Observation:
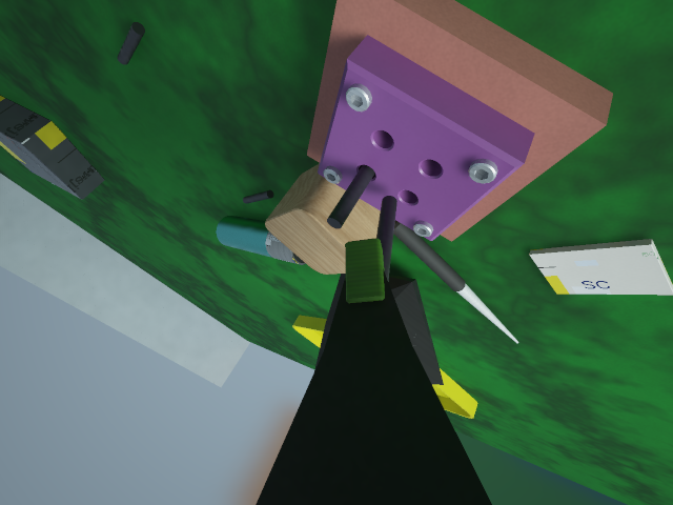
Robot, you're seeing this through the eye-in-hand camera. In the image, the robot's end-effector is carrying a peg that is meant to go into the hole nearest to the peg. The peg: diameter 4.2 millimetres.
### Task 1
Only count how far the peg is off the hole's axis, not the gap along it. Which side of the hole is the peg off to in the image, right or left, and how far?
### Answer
Left, 4.0 mm
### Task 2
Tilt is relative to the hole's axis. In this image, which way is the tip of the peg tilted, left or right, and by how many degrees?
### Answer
Left, 15 degrees
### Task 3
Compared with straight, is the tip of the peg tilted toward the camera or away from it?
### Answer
The tip is tilted 15° away from the camera.
